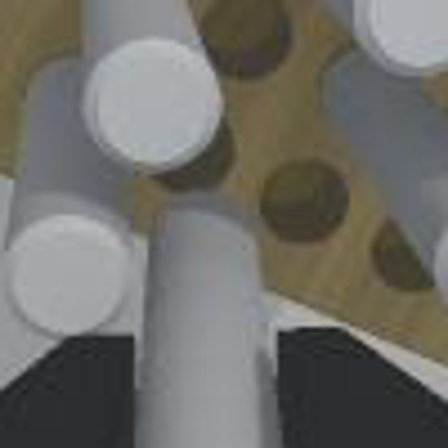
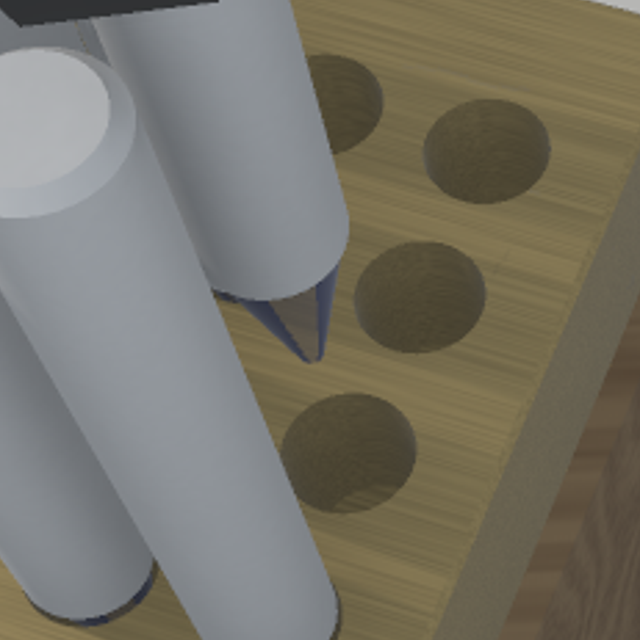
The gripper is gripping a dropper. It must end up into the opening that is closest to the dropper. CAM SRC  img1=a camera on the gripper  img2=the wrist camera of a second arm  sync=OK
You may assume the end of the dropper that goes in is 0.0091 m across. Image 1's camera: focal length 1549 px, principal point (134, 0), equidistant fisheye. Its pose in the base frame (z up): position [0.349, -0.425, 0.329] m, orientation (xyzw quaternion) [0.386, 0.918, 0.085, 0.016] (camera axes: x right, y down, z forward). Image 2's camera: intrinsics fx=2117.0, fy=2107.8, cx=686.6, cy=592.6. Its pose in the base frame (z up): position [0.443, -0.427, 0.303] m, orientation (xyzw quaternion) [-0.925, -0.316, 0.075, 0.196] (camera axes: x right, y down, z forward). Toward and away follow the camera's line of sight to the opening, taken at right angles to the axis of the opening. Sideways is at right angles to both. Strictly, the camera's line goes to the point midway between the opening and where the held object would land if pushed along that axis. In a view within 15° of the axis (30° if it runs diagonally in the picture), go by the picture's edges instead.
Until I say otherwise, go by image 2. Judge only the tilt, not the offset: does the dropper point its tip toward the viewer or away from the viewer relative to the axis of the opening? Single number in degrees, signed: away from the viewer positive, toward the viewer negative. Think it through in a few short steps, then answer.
Tip at (311, 352)
30 mm back along its center line: (228, 112)
If it were straight, that would be at (218, 84)
The difference has a component of 28.9 px toward the viewer
At about 14.02 px/mm, that's 28.9 / 14.02 = 2.1 mm
Its tail end leans asin(2.1 / 30) = 4° that way, so its tip points away from the viewer
So: 4
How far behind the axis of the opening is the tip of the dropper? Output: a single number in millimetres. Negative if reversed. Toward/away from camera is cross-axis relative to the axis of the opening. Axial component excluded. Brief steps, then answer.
Image 2: tip at (311, 352), opening at (348, 452)
Image 1: tip at (200, 186), opening at (189, 150)
Let g be the gap along the axis, d the offset away from image 2's camera, and s the offset to the right in image 2
s ≈ -0.1 mm
In image 2 it looks 7.5 mm out along the axis: 0.49 g + 0.87 d = 7.5
In image 1 it looks 0.2 mm across the axis (right is positive): 1.0 d - 0.02 s = 0.2
Solving: g = 15.0 mm, d = 0.2 mm
So: 0.2
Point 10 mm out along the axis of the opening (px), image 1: (196, 175)
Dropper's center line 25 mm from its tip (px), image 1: (203, 270)
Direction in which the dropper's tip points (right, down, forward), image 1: [0.03, -0.18, 0.98]
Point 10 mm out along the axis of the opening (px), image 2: (325, 388)
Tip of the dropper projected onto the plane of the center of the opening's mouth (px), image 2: (345, 451)
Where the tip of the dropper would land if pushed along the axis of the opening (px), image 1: (190, 149)
